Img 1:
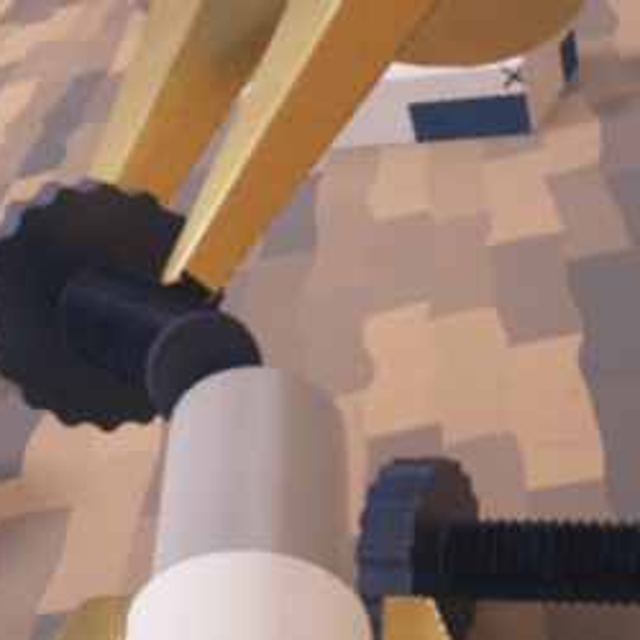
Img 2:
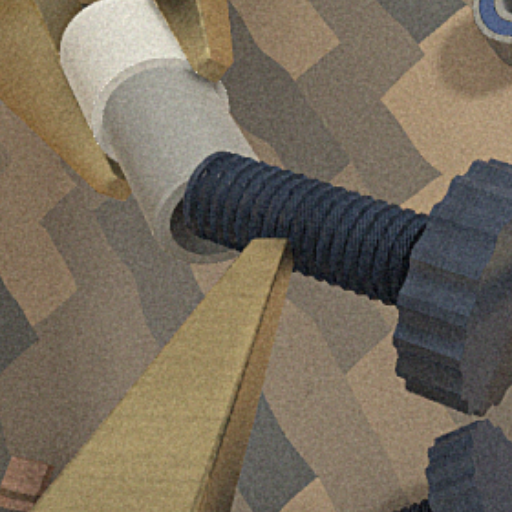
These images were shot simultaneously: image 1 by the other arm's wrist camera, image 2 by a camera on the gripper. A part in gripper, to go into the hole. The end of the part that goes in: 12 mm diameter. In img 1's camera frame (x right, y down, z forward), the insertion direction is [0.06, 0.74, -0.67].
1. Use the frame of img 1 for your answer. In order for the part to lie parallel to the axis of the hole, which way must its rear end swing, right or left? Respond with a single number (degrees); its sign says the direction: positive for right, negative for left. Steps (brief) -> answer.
Leading end at (207, 373)
30 mm back along its center line: (120, 319)
If it were straight, that would be at (223, 206)
The difference has a component of 97.6 px left
At about 9.14 px/mm, that's 97.6 / 9.14 = 10.7 mm
Its rear end leans asin(10.7 / 30) = 21° that way, so its leading end points right
Final answer: 21
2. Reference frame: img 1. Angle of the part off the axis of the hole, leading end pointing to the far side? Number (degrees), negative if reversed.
-27
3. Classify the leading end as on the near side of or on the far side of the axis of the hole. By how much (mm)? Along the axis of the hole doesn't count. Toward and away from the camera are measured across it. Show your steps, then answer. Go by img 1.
Img 1: leading end at (207, 373), hole at (259, 436)
Img 2: leading end at (213, 193), hole at (219, 217)
Let g be the gap along the axis, d the offset away from img 1's camera, and s the offset to the right in img 1
s ≈ -5.3 mm
In img 1 it looks 5.5 mm out along the axis: 0.64 g - 0.77 d - 0.02 s = 5.5
In img 2 it looks -3.0 mm out along the axis: 0.67 g + 0.53 d + 0.52 s = -3.0
Solving: g = 3.1 mm, d = -4.4 mm
Final answer: Near side, 4.4 mm
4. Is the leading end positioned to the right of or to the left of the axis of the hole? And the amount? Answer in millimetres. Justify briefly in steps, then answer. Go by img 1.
Leading end at (207, 373), hole at (259, 436)
Gap along the axis ≈ 3.2 mm
Pushed straight in, it lands at (205, 394)
Its miss has a component of 56.6 px left
Scale that way ≈ 10.68 px/mm
Offset = 56.6 / 10.68 = 5.3 mm
Final answer: Left, 5.3 mm
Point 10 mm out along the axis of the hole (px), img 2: (244, 263)
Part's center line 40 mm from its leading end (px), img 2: (493, 289)
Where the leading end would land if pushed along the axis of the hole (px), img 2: (205, 179)
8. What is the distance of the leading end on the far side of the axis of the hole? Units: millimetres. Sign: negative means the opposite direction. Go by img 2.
-6.9
